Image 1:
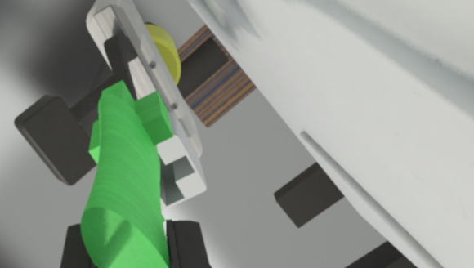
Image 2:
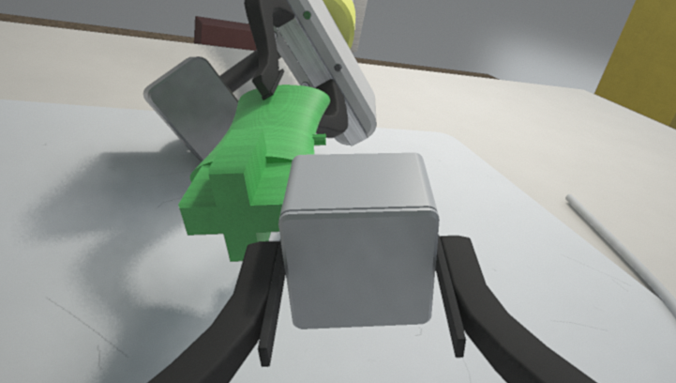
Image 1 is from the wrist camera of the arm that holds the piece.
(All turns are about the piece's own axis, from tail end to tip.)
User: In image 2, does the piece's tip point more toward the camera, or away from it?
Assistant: Toward
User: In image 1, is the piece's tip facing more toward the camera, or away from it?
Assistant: Away
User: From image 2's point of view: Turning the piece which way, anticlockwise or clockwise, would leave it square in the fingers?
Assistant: Anticlockwise
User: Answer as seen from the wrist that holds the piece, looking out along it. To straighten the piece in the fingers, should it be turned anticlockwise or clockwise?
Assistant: Clockwise
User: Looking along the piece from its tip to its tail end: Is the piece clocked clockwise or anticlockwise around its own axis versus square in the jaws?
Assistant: Clockwise
